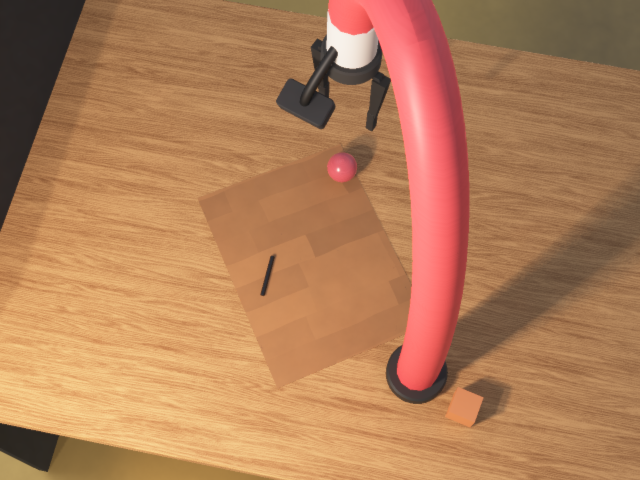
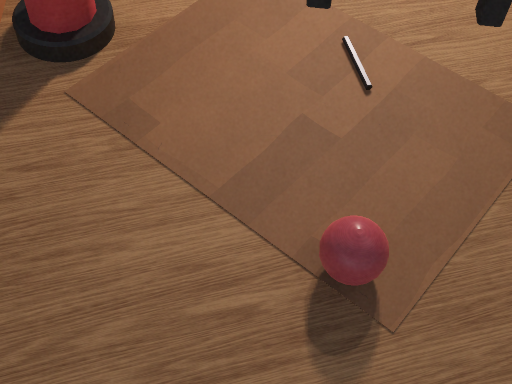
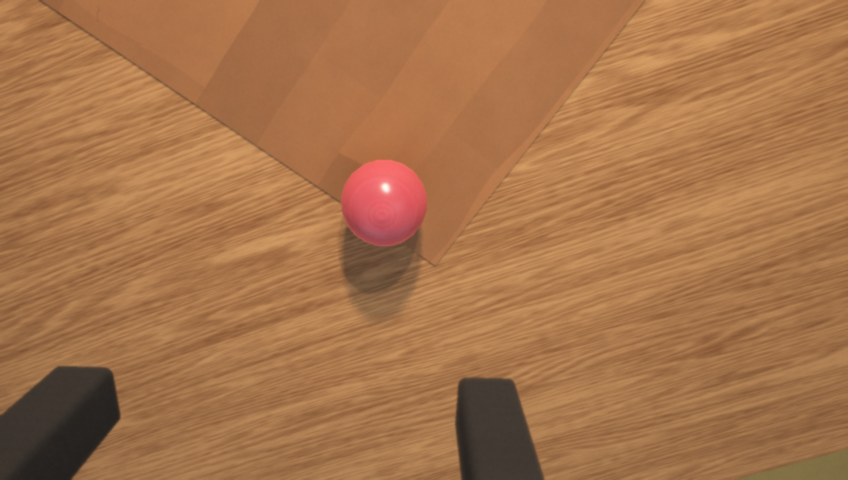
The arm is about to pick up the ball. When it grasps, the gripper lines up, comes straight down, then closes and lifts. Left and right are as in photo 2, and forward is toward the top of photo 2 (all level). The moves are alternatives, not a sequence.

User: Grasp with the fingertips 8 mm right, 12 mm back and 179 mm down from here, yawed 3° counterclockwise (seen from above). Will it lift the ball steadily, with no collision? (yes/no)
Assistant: no

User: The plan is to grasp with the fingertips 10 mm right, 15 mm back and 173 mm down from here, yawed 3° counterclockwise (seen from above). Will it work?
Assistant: No

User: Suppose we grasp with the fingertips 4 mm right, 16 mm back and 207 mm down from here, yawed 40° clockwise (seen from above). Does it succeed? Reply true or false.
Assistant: true

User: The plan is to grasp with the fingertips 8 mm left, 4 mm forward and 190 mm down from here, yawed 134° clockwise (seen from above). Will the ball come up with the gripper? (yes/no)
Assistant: no

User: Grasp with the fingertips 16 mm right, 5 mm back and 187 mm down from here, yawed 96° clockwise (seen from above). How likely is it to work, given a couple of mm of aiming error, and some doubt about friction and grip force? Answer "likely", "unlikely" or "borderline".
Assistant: borderline

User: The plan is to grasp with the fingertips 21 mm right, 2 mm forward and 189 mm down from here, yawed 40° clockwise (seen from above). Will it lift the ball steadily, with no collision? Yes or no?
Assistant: No

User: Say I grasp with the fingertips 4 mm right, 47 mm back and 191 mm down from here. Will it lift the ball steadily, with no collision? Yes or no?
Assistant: No

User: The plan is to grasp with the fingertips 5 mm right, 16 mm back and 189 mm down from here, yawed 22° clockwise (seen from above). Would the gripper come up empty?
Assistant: No.

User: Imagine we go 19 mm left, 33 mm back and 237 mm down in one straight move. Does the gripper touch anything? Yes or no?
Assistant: Yes

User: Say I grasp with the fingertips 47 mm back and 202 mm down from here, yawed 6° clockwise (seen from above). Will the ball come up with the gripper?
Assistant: No
